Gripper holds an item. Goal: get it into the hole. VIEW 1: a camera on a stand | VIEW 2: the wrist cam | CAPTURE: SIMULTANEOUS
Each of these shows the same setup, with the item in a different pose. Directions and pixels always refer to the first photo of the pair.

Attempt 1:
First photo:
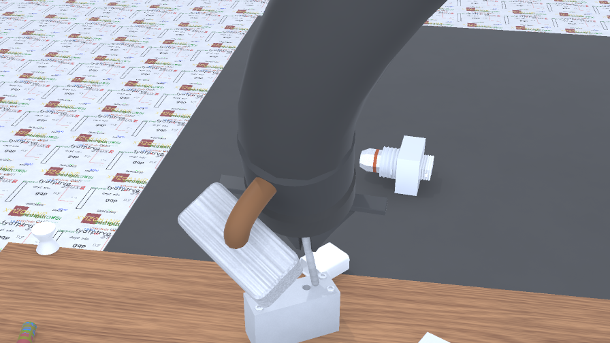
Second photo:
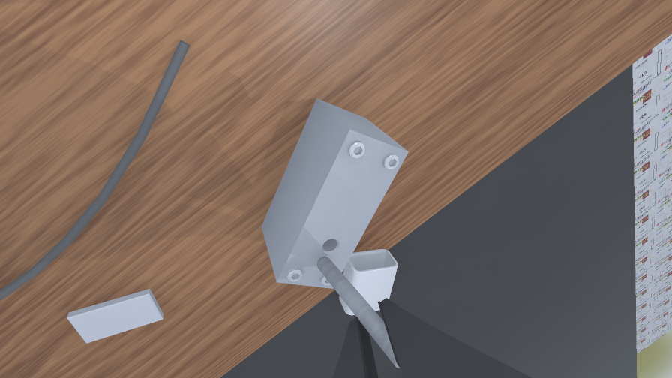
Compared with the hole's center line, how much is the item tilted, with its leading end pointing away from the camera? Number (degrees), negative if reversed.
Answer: -2

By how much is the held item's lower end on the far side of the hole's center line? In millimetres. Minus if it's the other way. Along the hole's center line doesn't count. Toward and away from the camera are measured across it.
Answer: 1.7
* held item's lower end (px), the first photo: [315, 285]
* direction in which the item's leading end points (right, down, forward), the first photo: [0.18, 0.85, 0.49]
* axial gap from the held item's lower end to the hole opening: 0.3 mm

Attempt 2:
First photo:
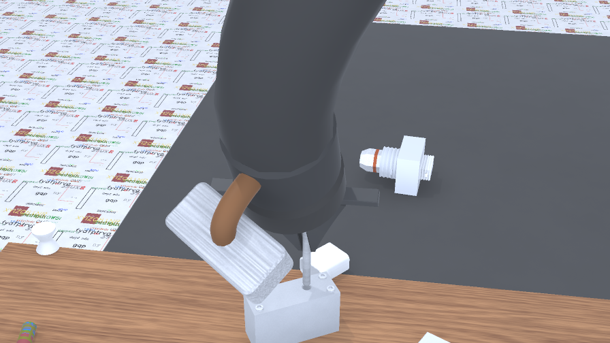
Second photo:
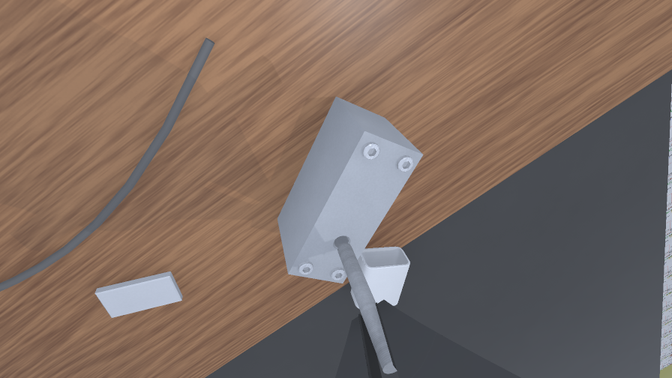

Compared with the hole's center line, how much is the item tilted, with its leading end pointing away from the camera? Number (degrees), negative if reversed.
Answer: 0

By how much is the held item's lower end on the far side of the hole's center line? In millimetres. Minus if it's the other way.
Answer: 0.0
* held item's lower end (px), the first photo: [306, 285]
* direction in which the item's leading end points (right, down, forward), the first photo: [0.00, 0.85, 0.53]
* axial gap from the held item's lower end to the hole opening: 1.6 mm

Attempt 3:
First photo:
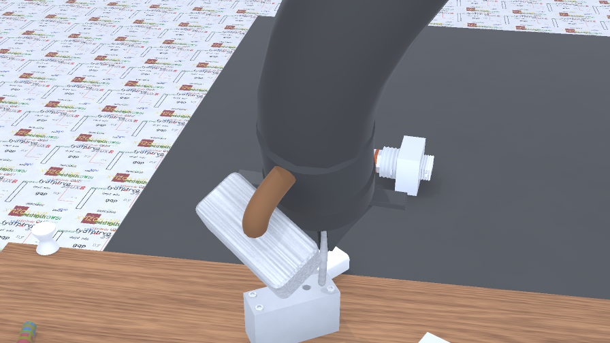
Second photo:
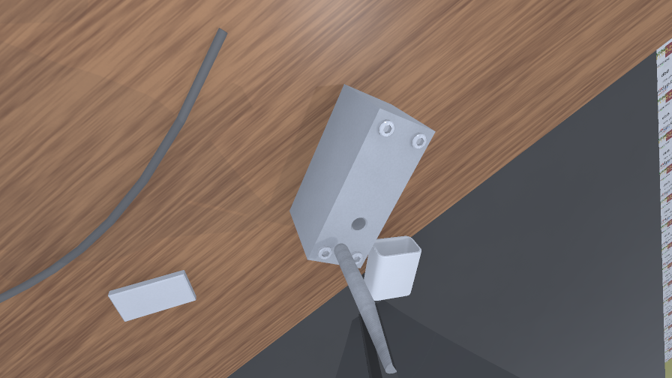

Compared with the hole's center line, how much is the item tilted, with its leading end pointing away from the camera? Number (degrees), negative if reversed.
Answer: -2

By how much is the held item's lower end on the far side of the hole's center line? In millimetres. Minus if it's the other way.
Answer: -2.5
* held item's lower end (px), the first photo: [321, 285]
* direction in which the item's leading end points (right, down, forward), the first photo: [-0.04, 0.86, 0.50]
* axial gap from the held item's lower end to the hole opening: 3.9 mm

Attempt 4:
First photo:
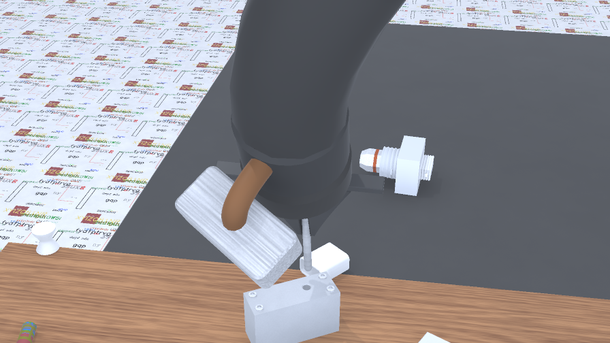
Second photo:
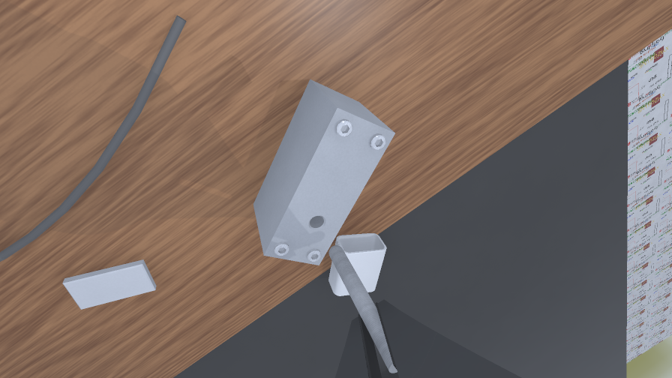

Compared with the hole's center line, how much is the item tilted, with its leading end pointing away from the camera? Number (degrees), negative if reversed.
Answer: -1

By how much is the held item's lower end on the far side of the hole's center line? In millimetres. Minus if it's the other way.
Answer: 7.7
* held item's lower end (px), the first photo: [308, 270]
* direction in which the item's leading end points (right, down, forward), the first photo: [0.04, 0.86, 0.50]
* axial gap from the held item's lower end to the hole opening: 9.6 mm
